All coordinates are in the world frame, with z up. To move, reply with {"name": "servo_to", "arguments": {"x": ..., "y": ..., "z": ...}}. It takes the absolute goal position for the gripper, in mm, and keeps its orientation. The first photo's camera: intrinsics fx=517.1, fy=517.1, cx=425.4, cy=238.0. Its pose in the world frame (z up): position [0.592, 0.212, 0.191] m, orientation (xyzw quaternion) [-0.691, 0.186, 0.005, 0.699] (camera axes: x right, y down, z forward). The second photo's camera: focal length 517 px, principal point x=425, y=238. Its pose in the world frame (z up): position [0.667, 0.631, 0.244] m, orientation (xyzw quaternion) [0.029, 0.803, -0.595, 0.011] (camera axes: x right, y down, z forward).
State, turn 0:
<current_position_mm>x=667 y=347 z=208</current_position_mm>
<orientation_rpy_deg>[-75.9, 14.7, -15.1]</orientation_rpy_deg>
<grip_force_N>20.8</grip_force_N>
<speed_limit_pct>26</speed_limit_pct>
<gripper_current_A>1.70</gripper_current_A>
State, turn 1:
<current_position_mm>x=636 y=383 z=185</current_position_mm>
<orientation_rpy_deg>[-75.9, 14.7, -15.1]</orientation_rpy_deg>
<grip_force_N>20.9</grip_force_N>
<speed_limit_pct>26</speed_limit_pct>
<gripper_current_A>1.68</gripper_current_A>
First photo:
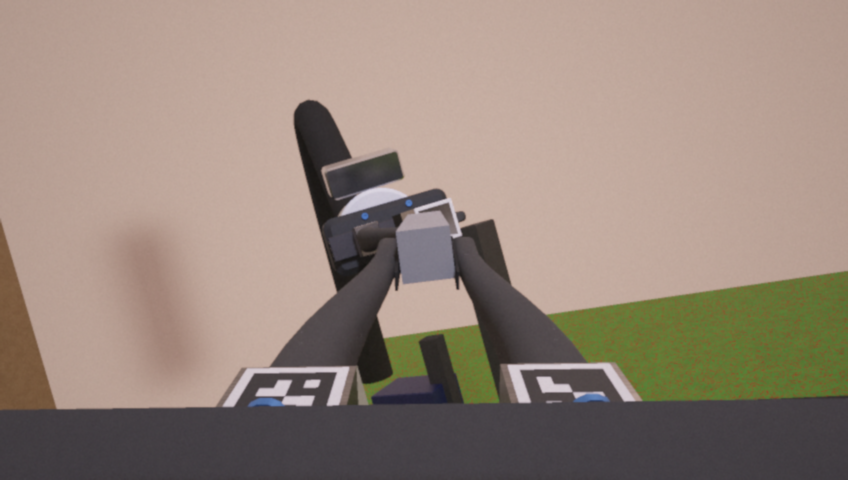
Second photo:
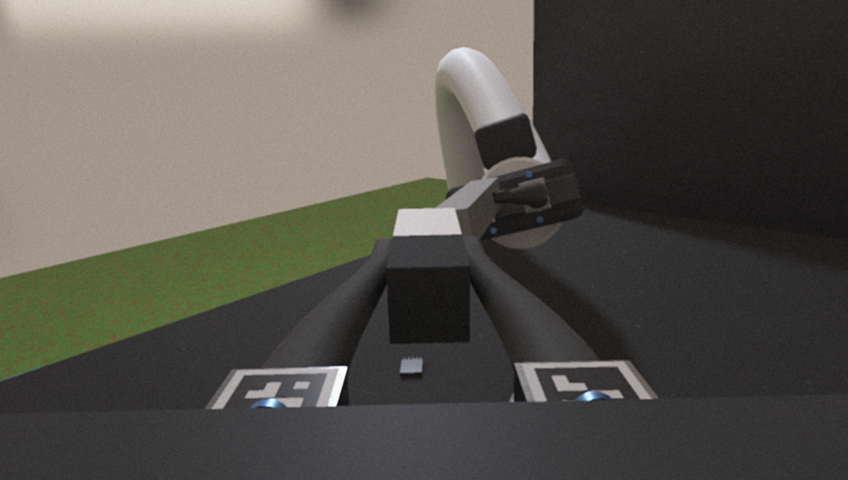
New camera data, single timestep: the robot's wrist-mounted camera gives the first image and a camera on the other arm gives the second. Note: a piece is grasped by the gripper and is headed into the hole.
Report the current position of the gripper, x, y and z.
x=636 y=383 z=185

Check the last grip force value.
20.9 N

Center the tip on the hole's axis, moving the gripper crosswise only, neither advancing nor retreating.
{"name": "servo_to", "arguments": {"x": 645, "y": 383, "z": 186}}

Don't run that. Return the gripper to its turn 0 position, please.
{"name": "servo_to", "arguments": {"x": 667, "y": 347, "z": 208}}

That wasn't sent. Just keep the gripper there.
{"name": "servo_to", "arguments": {"x": 636, "y": 383, "z": 185}}
